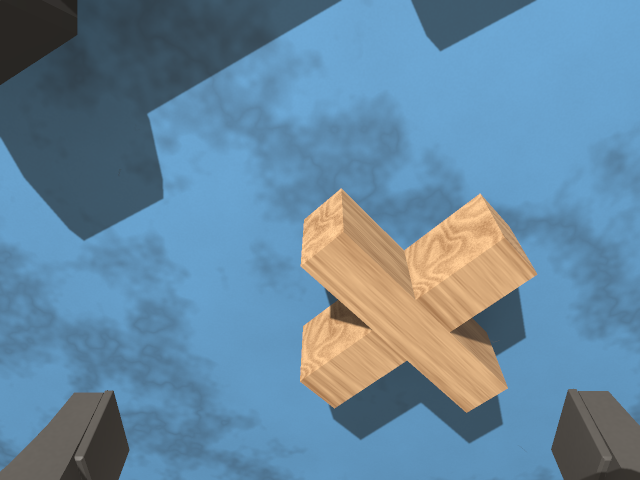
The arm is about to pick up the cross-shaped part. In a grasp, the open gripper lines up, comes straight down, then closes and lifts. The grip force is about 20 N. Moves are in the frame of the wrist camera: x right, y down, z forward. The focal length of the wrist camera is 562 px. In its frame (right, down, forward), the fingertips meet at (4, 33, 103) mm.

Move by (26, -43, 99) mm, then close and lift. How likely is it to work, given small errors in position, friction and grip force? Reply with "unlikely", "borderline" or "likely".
unlikely
